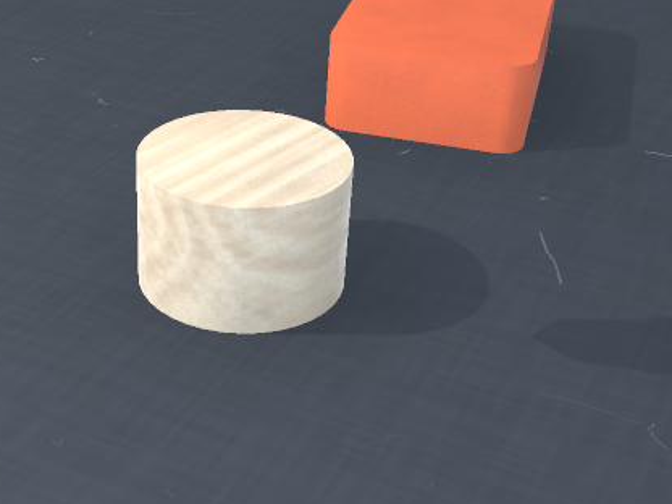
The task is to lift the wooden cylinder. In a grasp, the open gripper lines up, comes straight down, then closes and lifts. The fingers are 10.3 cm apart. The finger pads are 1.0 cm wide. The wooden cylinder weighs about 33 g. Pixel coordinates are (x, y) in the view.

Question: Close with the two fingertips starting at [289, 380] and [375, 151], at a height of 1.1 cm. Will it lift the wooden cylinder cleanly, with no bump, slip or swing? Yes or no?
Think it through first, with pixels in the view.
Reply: Way in: clear.
The fingers overlap it by 2.0 cm from their tips.
They meet a corner or a slope.
That's too steep for friction to hold.
Answer: No
